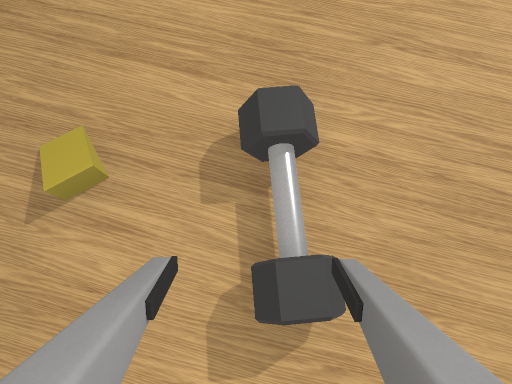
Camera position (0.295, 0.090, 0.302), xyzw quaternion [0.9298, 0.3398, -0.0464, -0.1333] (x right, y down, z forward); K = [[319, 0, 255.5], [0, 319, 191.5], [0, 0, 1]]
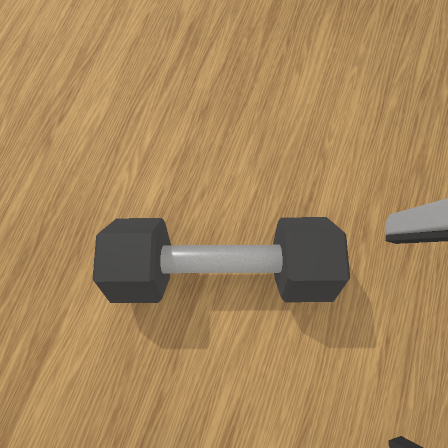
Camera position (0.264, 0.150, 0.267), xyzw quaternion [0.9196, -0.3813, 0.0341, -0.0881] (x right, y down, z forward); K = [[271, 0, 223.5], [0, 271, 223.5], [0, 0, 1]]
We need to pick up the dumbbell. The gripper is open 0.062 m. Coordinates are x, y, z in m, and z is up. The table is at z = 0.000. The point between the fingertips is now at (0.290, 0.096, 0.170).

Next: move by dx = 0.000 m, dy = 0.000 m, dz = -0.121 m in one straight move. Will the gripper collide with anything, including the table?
Yes.
